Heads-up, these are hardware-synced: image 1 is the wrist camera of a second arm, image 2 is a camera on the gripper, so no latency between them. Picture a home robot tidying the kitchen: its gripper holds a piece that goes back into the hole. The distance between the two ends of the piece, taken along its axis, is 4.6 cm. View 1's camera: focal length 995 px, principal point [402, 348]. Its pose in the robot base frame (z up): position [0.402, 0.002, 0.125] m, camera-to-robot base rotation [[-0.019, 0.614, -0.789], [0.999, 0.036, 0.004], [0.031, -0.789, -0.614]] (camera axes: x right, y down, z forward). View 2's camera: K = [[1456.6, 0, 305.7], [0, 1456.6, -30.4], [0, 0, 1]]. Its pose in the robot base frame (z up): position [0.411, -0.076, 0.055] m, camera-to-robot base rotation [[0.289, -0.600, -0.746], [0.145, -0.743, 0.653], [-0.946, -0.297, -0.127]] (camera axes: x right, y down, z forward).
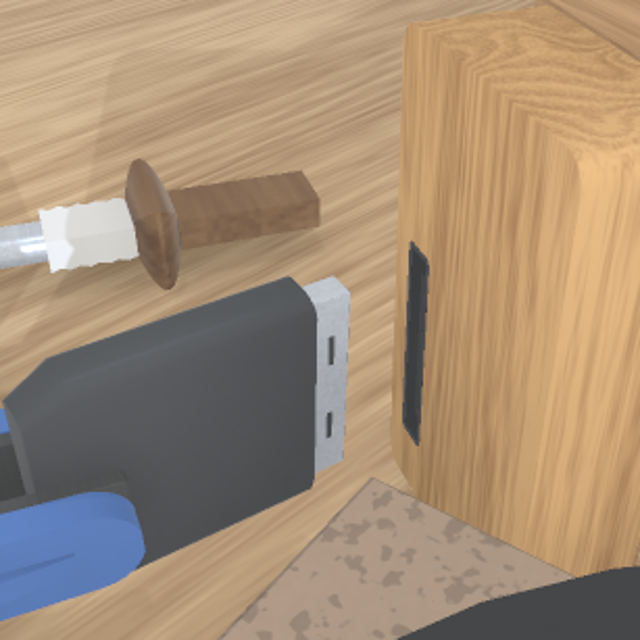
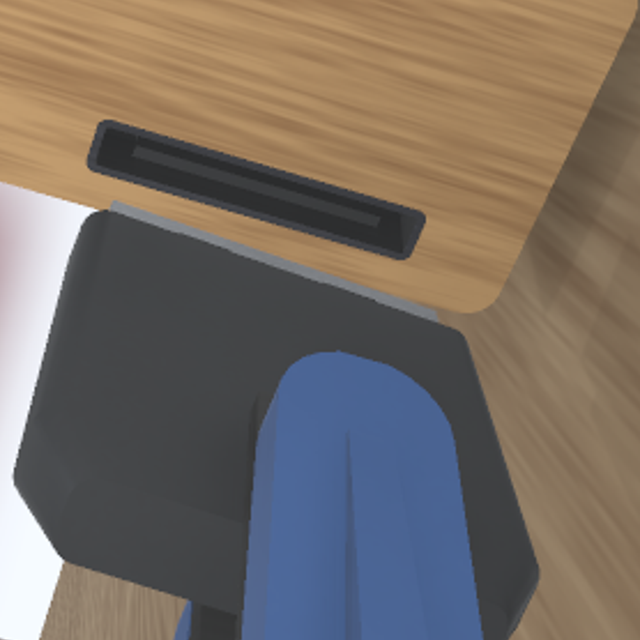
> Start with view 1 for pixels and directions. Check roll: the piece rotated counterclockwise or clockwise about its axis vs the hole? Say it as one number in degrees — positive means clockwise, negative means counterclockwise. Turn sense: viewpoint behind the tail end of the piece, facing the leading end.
2.9
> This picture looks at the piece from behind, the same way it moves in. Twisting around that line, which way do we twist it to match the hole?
Counterclockwise.
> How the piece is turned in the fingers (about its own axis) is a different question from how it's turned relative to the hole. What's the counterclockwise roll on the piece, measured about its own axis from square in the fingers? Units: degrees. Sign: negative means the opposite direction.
-2.9
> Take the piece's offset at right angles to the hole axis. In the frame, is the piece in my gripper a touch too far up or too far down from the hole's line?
down
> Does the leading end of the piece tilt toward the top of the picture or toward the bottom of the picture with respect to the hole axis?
Up
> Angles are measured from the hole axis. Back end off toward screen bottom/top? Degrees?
Toward screen bottom, 7.1°
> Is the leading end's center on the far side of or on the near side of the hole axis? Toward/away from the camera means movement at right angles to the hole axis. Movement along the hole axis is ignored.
Far side
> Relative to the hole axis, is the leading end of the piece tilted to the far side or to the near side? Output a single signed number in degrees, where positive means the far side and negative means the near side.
8.9
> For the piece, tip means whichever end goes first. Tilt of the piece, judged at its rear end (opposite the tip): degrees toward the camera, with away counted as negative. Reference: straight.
8.9°
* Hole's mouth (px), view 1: [414, 349]
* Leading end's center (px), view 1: [339, 373]
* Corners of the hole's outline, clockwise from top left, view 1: [412, 246], [426, 263], [416, 441], [404, 422]
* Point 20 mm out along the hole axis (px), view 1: [286, 382]
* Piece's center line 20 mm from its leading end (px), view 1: [216, 423]
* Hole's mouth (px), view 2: [257, 191]
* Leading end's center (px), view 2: [268, 274]
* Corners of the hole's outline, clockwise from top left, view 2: [106, 126], [418, 218], [402, 253], [94, 164]
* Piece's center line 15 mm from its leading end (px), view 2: [272, 352]
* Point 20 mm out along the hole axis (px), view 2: [248, 315]
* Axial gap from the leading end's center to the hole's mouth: 11 mm
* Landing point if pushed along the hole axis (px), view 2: [272, 206]
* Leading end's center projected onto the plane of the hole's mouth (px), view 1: [410, 355]
